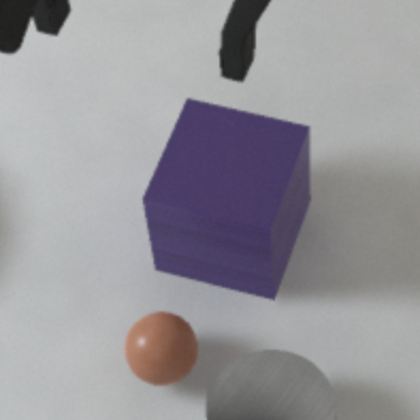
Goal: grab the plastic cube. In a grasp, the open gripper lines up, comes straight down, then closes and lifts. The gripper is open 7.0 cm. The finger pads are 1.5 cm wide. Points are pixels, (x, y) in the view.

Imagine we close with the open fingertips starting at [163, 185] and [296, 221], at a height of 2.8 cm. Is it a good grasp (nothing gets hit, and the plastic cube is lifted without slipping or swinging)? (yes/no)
yes
